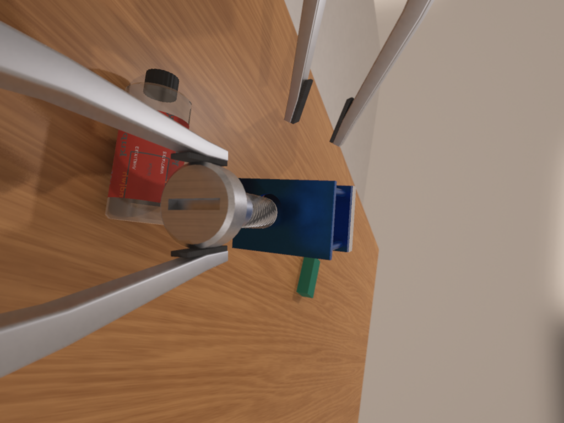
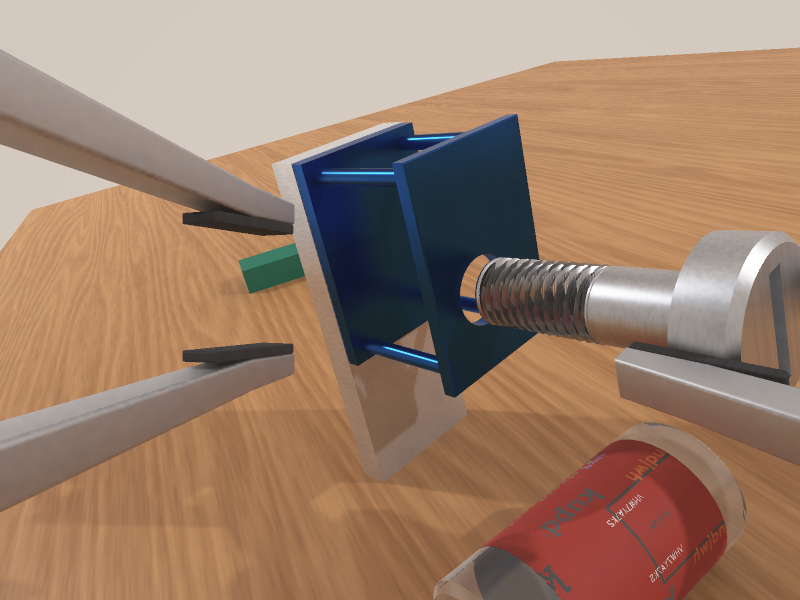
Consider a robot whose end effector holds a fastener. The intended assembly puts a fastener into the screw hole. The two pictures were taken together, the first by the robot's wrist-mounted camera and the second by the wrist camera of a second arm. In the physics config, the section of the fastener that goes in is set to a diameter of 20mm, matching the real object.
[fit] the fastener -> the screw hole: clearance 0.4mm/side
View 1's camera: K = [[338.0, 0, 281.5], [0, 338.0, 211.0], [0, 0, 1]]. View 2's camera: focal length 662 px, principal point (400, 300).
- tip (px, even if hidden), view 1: (263, 212)
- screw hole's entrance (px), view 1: (267, 209)
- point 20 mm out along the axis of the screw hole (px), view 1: (252, 209)
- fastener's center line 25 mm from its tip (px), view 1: (246, 210)
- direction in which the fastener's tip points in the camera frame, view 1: [0.35, 0.05, 0.94]
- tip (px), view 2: (497, 290)
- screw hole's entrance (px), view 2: (484, 289)
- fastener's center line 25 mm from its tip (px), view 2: (569, 300)
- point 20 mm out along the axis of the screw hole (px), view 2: (542, 299)
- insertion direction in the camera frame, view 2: [-0.68, -0.14, 0.72]
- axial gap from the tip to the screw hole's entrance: 3.0 mm
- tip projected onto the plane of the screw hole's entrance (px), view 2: (489, 289)
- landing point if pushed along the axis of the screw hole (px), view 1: (265, 212)
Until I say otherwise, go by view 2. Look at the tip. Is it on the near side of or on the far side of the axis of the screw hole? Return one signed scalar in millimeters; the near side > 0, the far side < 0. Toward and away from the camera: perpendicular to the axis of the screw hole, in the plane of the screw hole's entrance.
-2.2
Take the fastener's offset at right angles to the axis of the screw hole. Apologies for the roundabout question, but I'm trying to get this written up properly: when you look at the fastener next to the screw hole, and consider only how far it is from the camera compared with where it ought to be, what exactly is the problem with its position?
It's too far from the camera
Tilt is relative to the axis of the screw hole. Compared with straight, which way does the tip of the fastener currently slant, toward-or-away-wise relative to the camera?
Away from the camera
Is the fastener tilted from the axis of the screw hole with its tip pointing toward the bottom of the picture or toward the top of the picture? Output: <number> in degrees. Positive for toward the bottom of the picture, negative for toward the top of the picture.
1
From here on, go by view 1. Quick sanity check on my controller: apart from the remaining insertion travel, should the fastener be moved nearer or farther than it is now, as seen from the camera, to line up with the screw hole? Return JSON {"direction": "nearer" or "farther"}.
{"direction": "nearer"}
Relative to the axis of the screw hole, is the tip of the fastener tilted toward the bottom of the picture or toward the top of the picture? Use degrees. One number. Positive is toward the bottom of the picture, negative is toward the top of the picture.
3
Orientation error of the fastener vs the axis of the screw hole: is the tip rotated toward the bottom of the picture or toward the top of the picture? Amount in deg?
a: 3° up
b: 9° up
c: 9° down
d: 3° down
d
